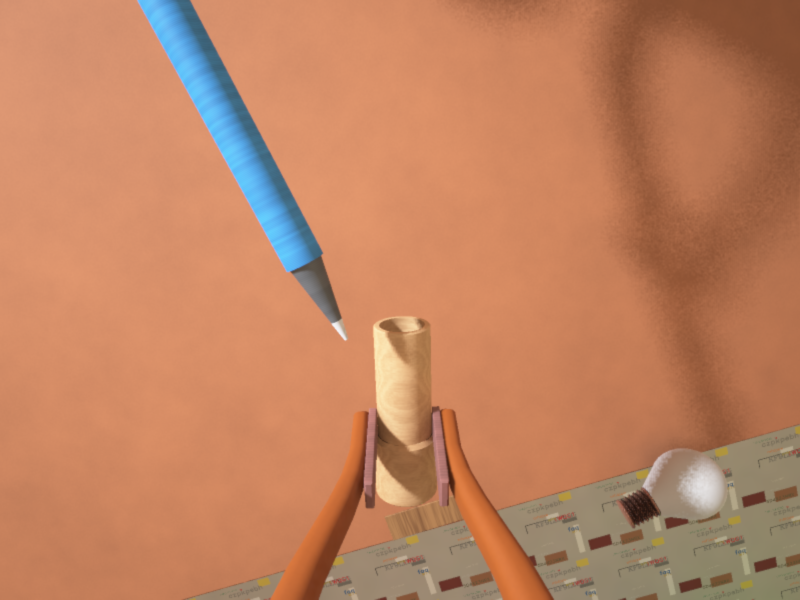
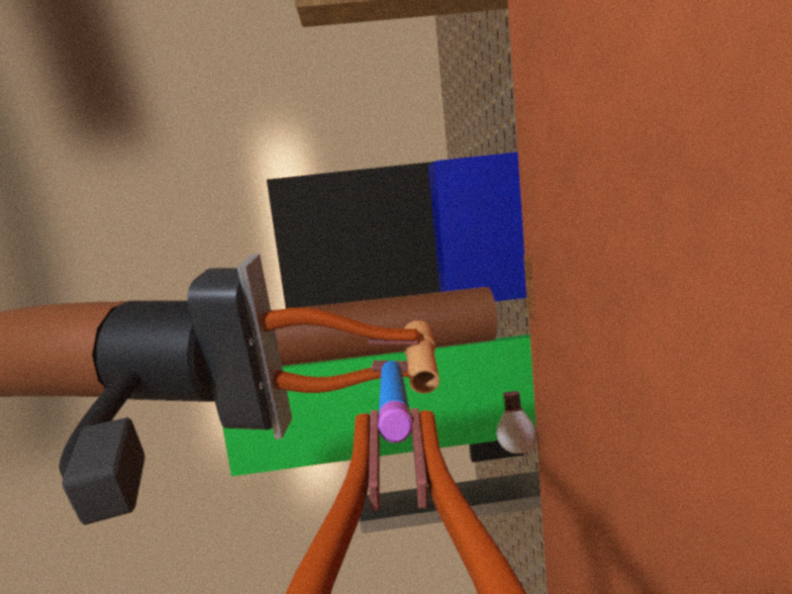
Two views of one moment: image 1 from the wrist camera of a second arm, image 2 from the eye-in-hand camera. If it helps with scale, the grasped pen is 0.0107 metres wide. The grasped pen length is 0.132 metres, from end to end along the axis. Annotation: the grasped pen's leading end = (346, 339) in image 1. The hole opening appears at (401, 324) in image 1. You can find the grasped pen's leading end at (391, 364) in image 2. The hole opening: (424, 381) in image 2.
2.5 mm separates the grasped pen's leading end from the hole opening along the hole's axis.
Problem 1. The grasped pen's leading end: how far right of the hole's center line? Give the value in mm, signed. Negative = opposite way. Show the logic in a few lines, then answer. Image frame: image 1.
Leading end at (346, 339), hole at (401, 324)
Gap along the axis ≈ 2.5 mm
Pushed straight in, it lands at (347, 347)
Its miss has a component of 55.5 px left
Scale that way ≈ 3.42 px/mm
Offset = 55.5 / 3.42 = 16.2 mm
So: -16.2
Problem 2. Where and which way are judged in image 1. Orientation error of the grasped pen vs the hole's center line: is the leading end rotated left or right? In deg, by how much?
Right, 24°
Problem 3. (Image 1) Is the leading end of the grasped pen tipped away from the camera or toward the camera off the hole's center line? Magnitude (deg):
Toward, 3°
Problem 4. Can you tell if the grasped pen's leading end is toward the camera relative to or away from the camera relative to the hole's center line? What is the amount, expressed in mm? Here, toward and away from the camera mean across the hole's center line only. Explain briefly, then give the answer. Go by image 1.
Image 1: leading end at (346, 339), hole at (401, 324)
Image 2: leading end at (391, 364), hole at (424, 381)
Let g be the gap along the axis, d the offset away from image 1's camera, and s the offset to the right in image 1
s ≈ -16.2 mm
In image 1 it looks -3.6 mm out along the axis: 0.95 g + 0.32 d + 0.02 s = -3.6
In image 2 it looks -17.5 mm across the axis (right is positive): 1.0 d - 0.02 s = -17.5
Solving: g = 2.6 mm, d = -17.8 mm
So: Toward, 17.8 mm
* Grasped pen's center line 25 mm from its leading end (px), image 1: (302, 257)
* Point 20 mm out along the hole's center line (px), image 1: (400, 261)
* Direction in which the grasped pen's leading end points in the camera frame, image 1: [0.44, 0.87, 0.22]
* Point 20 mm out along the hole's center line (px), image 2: (427, 402)
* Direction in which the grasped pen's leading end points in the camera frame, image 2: [-0.02, -0.01, 1.00]
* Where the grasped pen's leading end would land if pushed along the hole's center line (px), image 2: (391, 362)
